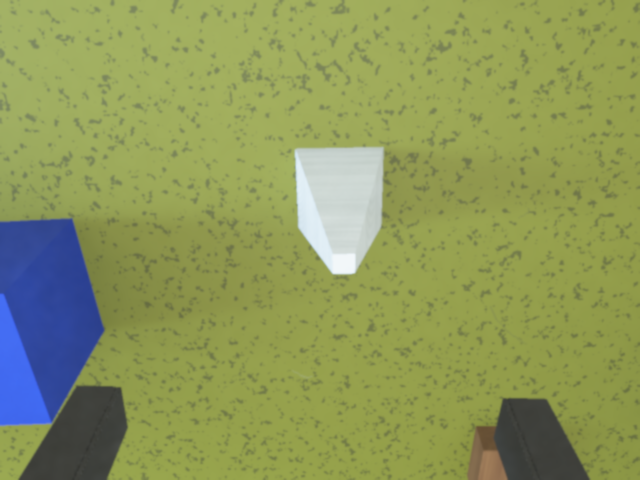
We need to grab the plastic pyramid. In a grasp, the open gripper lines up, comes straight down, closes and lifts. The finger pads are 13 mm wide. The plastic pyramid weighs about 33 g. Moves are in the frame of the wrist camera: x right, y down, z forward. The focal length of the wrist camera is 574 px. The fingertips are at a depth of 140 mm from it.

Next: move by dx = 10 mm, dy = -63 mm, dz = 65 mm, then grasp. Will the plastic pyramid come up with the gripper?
No.

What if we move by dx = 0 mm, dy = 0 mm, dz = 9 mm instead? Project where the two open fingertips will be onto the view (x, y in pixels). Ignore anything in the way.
(136, 397) and (487, 407)

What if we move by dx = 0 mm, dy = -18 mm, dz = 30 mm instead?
(160, 316) and (466, 325)
